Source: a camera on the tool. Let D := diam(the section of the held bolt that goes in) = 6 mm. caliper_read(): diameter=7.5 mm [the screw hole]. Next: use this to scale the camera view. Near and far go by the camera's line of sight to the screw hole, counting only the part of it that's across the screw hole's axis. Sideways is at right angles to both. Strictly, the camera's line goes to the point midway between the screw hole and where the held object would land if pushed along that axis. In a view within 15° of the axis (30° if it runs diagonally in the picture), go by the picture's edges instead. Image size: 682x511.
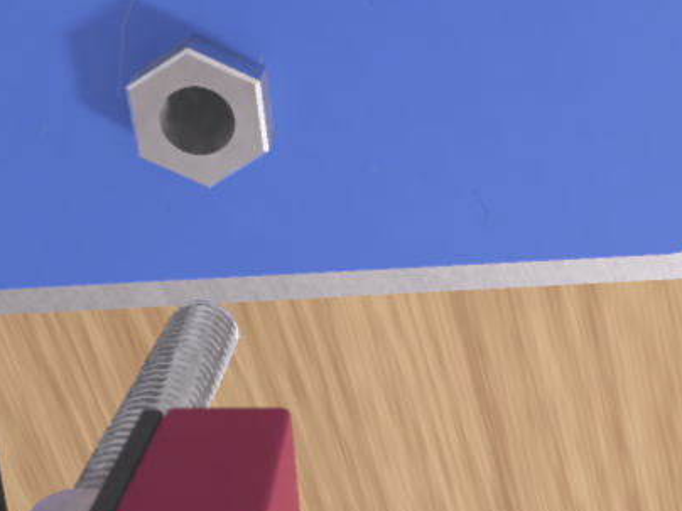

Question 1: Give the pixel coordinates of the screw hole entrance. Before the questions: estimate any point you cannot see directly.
(197, 121)
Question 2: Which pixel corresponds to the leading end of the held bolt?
(204, 330)
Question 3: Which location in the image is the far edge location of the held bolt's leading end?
(191, 358)
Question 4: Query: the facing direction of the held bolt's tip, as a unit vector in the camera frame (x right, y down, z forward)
[0.00, -0.40, 0.92]
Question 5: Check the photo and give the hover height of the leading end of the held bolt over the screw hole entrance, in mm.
32.8 mm
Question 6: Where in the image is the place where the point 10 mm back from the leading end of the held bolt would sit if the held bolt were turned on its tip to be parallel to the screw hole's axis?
(180, 396)
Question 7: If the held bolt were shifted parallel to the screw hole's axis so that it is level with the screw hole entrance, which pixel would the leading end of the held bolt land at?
(260, 169)
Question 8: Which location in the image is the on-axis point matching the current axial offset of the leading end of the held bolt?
(123, 273)
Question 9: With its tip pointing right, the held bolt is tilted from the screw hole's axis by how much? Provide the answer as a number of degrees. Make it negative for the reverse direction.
4
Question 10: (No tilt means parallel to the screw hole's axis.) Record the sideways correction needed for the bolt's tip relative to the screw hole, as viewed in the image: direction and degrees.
Left, 4°
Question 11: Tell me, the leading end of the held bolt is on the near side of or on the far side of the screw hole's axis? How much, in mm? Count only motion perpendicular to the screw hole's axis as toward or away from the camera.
far side, 2.4 mm
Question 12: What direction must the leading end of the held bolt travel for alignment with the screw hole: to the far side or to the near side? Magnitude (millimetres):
near side, 2.4 mm
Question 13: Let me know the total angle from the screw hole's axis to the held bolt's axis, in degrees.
4 degrees
